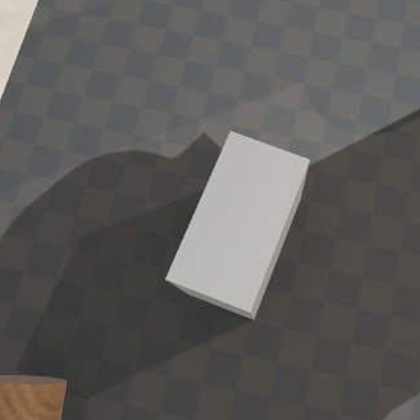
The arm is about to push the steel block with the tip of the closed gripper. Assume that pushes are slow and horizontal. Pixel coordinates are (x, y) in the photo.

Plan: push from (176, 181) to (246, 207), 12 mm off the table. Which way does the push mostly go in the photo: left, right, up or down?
right

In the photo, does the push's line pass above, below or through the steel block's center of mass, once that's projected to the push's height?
Above it

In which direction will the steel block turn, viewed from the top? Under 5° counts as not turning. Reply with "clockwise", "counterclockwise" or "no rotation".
clockwise
